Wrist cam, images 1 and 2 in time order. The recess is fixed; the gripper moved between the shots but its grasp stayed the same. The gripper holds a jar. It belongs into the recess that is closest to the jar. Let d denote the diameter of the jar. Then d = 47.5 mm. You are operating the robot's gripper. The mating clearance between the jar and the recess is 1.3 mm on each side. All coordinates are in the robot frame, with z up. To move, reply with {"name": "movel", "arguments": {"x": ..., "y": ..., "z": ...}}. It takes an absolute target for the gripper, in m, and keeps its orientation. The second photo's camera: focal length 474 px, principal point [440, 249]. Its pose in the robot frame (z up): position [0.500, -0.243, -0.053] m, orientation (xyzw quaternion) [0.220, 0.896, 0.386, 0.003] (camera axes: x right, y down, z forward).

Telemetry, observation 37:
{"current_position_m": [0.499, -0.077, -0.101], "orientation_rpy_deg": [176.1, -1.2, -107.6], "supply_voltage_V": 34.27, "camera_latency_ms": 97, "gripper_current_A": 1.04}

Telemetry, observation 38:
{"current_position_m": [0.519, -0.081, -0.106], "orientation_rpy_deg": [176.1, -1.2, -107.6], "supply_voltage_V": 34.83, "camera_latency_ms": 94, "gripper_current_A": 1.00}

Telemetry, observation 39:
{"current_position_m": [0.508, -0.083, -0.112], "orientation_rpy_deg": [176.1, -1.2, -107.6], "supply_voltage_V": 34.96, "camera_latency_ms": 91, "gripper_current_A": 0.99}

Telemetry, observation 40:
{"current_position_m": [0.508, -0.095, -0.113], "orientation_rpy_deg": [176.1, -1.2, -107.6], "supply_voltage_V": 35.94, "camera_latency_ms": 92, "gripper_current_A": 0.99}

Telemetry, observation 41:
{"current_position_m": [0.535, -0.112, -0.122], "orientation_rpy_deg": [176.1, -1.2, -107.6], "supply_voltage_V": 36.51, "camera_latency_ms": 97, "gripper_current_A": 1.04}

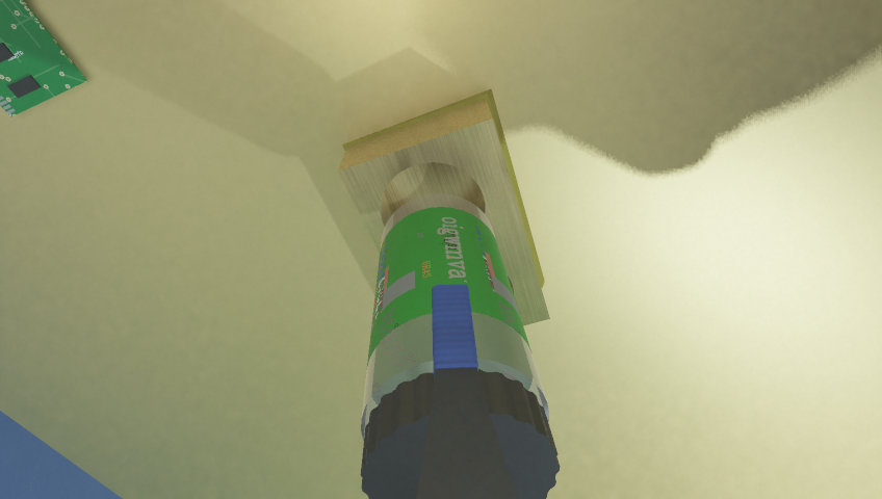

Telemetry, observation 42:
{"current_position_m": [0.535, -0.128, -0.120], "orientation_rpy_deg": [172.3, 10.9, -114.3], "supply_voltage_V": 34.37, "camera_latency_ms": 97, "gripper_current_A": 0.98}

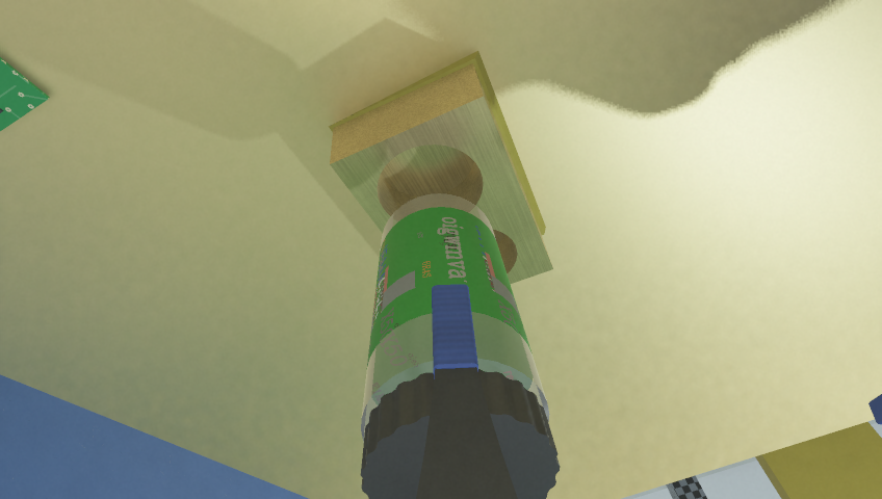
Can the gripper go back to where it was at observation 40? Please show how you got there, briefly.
Now at [0.535, -0.128, -0.120]
Move by [-0.027, 0.033, 0.007]
x: 0.535 - 0.027 = 0.508
y: -0.128 + 0.033 = -0.095
z: -0.120 + 0.007 = -0.113
So: {"name": "movel", "arguments": {"x": 0.508, "y": -0.095, "z": -0.113}}
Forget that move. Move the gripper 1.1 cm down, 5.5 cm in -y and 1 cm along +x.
{"name": "movel", "arguments": {"x": 0.545, "y": -0.183, "z": -0.131}}
